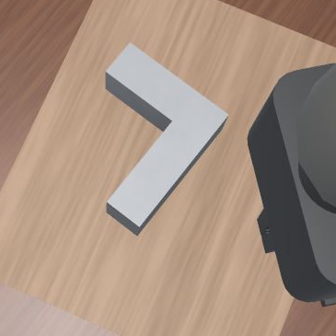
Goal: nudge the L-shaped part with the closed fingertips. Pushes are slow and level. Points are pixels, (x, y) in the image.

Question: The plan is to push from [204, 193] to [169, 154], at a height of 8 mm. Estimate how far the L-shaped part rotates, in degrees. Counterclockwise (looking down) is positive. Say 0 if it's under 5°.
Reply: 0
